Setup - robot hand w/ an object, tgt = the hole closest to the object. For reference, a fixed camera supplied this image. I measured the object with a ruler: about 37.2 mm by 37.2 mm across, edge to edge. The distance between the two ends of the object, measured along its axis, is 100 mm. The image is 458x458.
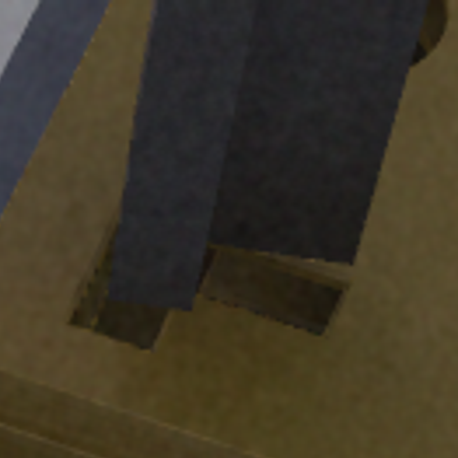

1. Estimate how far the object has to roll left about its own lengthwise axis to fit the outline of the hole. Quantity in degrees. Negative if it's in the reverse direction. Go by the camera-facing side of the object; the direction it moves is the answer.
+14
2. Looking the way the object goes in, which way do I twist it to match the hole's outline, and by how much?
Clockwise, 14°
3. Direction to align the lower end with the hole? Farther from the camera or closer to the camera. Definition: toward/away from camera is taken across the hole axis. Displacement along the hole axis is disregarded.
closer
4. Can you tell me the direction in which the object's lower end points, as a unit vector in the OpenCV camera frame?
[-0.06, 0.43, 0.90]
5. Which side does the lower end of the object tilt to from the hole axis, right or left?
left
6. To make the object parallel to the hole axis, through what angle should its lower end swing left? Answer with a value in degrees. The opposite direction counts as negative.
-3
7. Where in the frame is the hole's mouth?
(222, 268)
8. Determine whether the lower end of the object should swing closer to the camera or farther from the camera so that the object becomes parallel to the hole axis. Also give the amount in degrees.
closer, 2°
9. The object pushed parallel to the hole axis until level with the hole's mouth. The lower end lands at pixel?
(232, 260)
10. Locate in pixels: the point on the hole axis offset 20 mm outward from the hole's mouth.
(234, 186)
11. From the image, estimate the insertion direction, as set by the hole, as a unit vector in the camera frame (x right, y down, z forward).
[-0.02, 0.46, 0.89]
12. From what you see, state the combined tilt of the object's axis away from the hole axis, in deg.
3°
